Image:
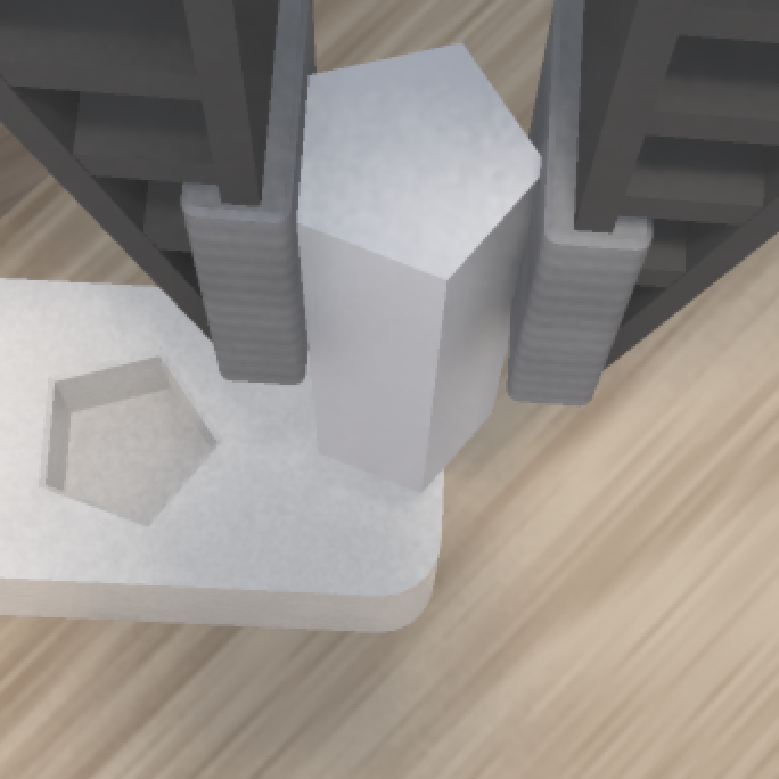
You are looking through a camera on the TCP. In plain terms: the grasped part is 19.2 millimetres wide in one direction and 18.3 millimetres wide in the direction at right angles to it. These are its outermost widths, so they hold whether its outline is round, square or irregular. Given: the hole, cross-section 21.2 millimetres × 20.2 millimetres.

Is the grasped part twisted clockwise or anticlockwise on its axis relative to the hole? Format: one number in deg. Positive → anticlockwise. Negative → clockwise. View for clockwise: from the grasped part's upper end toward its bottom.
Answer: -1

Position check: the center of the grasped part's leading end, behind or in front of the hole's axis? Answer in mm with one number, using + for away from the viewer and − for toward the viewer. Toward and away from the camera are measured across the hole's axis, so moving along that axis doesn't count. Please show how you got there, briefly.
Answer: Bottom at (398, 405), hole at (124, 434)
Gap along the axis ≈ 23.2 mm
Pushed straight in, it lands at (394, 471)
Its miss has a component of 87.7 px toward the viewer
Scale that way ≈ 7.89 px/mm
Offset = 87.7 / 7.89 = 11.1 mm
Final answer: -11.1
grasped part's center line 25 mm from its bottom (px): (403, 312)
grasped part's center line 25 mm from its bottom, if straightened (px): (403, 312)
